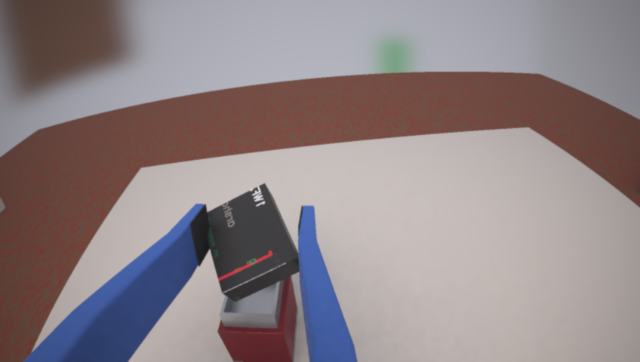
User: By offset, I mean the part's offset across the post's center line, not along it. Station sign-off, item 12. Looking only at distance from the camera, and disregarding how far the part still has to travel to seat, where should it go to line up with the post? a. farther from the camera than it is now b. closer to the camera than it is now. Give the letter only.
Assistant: a
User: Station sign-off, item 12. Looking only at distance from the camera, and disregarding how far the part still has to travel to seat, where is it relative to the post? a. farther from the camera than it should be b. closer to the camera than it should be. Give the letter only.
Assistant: b
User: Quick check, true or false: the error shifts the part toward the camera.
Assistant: True
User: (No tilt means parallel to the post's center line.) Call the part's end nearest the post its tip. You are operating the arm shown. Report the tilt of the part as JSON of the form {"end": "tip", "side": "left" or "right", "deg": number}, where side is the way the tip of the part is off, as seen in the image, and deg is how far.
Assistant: {"end": "tip", "side": "right", "deg": 15.9}
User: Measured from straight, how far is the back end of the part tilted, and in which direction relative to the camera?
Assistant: 18.7°, toward the camera
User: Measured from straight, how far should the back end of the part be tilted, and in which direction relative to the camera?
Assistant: 18.7°, away from the camera
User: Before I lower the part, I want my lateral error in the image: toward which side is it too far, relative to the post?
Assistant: The right.
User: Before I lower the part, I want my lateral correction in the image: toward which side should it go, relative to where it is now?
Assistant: The left.
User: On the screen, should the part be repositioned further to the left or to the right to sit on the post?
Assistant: It should be repositioned further to the left.
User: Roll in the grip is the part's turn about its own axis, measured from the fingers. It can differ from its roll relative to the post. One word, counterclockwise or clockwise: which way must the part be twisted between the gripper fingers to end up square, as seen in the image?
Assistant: clockwise
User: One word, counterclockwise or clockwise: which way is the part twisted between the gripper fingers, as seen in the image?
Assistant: counterclockwise
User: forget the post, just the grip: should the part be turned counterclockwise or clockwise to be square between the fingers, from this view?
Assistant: clockwise
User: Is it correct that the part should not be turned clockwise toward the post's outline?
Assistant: No
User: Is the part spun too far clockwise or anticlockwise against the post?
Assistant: anticlockwise
